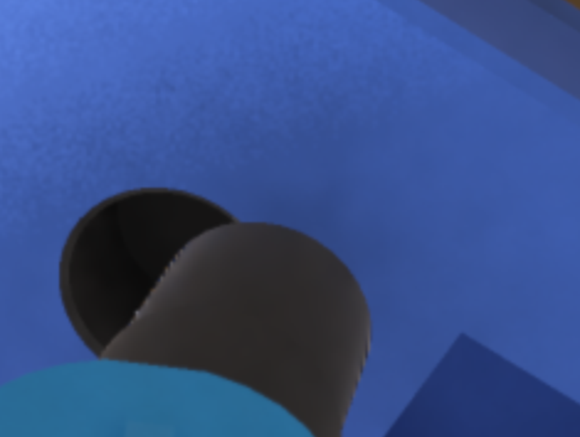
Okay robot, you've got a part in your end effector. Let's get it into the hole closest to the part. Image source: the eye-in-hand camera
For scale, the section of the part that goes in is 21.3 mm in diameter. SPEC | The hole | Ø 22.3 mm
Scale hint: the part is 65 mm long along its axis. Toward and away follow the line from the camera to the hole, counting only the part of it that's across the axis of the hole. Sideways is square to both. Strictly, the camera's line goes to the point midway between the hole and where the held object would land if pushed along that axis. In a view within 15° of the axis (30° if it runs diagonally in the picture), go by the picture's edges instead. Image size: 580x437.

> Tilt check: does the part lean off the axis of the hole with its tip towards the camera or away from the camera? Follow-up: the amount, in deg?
Towards, 1°

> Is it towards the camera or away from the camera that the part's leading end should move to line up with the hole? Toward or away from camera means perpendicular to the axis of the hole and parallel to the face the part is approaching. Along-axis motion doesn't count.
Away

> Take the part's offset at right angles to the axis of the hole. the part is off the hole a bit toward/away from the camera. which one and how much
toward, 9 mm

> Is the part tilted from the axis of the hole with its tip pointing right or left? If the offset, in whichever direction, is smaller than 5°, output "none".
none

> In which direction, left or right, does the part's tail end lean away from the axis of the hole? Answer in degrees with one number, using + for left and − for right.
+2
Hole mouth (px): (166, 291)
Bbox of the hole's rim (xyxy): [66, 195, 268, 382]
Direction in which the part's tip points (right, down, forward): [0.21, -0.40, 0.89]
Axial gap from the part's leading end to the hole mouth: 11 mm
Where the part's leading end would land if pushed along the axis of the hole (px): (286, 268)
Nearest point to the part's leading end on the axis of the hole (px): (139, 340)
